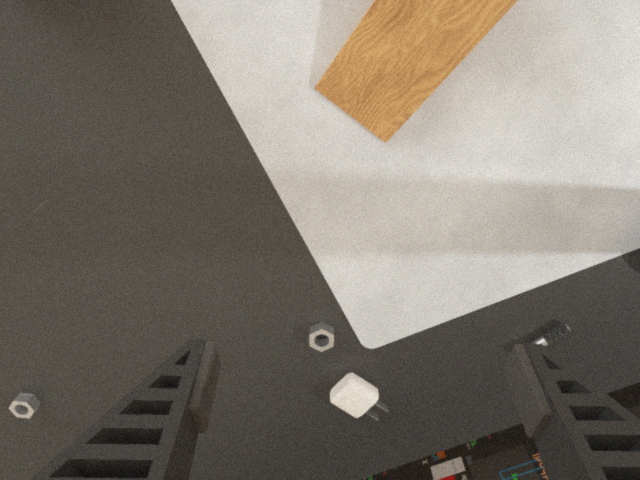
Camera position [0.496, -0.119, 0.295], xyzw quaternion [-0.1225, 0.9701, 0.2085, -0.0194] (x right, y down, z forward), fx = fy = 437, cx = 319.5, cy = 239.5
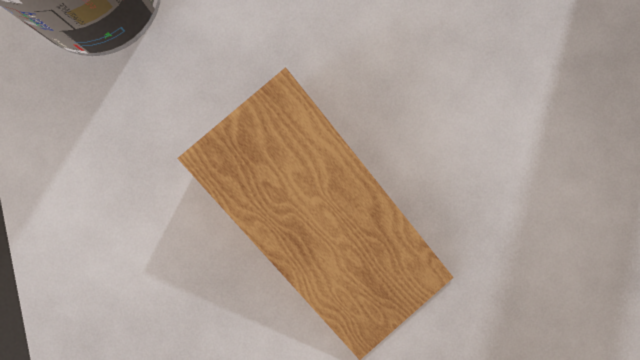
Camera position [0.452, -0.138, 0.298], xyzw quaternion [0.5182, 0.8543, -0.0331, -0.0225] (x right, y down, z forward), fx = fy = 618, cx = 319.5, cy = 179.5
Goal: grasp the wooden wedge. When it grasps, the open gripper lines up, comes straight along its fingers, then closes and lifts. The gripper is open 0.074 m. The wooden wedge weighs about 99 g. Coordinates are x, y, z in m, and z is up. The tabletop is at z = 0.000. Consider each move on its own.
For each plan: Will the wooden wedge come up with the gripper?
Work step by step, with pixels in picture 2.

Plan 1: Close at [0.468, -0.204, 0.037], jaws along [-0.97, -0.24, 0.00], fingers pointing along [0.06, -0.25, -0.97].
Open fingertips: [138, 275] and [183, 104]
Their height above the table: 0.037 m
Way in: clear.
The fingers overlap it by 0.008 m from their tips.
They only catch its edge, so the first finger pushes it aside.
Answer: No.

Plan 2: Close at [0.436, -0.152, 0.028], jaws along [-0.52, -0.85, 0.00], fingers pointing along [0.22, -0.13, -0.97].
Open fingertips: [263, 109] and [350, 254]
Their height above the table: 0.028 m
Way in: a finger hits the wooden wedge at [274, 82].
Answer: No.
